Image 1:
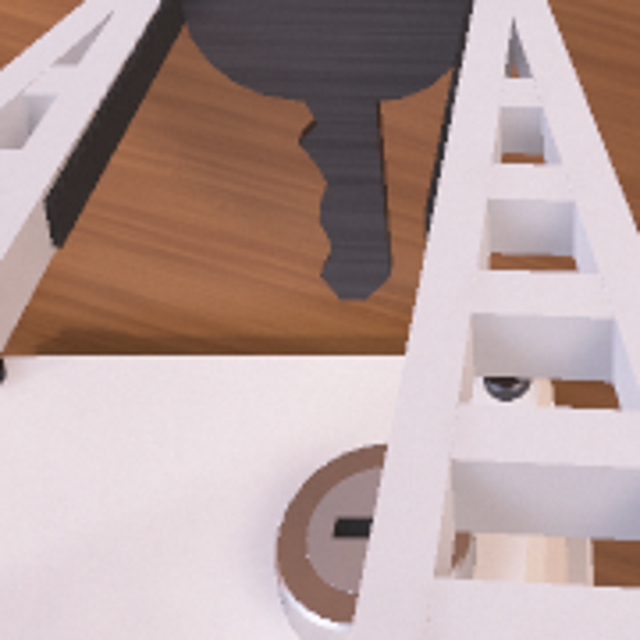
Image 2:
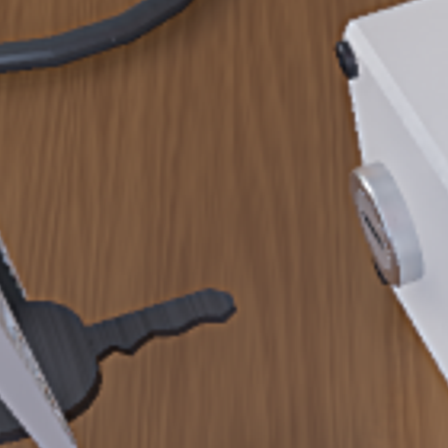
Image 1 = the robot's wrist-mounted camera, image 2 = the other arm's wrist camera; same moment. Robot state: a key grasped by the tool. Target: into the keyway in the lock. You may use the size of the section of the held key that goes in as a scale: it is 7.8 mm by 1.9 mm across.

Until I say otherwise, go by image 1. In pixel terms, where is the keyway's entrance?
(373, 527)
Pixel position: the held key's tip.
(354, 293)
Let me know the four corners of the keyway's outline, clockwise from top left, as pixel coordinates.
(336, 516), (414, 517), (411, 539), (331, 538)
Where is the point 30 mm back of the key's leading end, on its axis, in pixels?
(331, 41)
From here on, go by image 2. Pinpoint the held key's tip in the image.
(234, 302)
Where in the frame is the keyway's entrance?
(373, 230)
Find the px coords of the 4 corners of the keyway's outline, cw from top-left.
(363, 209), (382, 241), (383, 251), (365, 219)
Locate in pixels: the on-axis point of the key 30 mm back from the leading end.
(60, 356)
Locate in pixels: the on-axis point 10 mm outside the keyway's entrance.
(319, 250)
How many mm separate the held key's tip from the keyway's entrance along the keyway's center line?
26.5 mm
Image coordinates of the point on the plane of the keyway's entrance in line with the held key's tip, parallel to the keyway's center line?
(376, 249)
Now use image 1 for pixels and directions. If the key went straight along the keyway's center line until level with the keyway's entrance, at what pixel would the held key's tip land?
(383, 487)
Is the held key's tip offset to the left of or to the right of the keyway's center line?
Right
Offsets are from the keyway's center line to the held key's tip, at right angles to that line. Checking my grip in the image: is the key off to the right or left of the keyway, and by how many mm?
Right, 1.6 mm
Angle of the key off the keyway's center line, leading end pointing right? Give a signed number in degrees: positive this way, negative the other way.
-2.5
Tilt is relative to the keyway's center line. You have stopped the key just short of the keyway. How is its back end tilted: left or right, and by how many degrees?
Right, 2.5°
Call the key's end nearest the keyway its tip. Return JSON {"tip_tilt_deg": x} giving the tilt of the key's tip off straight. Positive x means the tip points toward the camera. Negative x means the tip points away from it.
{"tip_tilt_deg": -2.0}
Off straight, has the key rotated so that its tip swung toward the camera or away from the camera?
Away from the camera
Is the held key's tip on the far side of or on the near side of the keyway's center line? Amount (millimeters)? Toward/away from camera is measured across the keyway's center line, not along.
Far side, 4.3 mm
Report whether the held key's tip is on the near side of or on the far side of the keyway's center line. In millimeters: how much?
Far side, 4.3 mm
